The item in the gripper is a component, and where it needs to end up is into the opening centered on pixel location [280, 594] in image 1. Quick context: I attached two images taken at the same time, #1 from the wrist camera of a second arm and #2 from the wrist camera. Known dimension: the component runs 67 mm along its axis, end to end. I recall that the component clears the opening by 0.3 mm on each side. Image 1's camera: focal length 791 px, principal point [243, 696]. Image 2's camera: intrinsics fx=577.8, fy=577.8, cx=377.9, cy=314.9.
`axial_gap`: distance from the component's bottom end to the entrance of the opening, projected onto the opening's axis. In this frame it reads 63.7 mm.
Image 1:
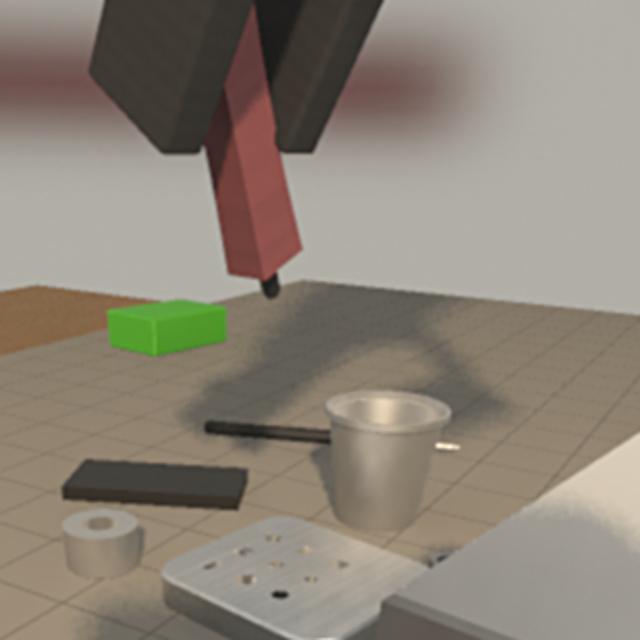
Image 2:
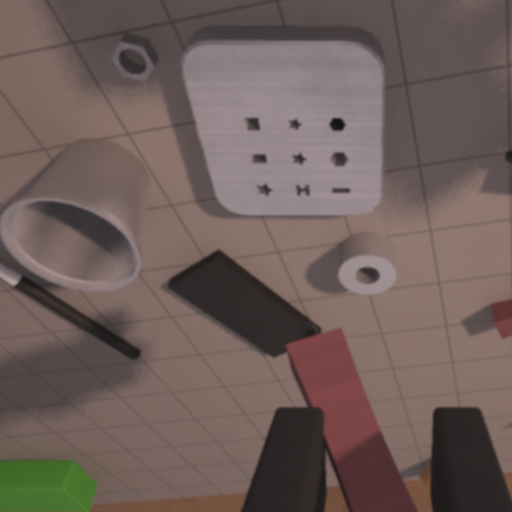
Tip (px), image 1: [272, 296]
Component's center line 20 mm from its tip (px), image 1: [250, 191]
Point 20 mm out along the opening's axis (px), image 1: [284, 516]
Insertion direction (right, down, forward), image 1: [-0.02, 0.82, 0.58]
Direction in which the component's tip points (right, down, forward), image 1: [0.23, 0.60, 0.76]
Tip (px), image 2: [306, 326]
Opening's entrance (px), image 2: [337, 124]
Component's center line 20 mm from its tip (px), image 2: [335, 398]
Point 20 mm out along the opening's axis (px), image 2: [334, 169]
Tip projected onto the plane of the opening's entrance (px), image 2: [323, 153]
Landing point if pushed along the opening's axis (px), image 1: [263, 576]
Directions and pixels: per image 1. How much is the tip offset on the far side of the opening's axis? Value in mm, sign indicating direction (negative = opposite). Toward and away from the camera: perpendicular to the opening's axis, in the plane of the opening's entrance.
9.7
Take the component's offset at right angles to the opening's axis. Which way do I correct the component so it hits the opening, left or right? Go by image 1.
right
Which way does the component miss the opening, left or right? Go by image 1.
left
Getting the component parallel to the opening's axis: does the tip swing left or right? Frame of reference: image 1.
Left
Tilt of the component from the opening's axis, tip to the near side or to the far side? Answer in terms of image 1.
Far side
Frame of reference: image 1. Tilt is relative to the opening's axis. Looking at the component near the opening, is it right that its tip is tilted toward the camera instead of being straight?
No
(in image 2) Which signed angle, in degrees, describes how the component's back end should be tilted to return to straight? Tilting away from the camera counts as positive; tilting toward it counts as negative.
+3°
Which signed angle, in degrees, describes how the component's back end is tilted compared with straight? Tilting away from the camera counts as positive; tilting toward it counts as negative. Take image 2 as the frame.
-3°
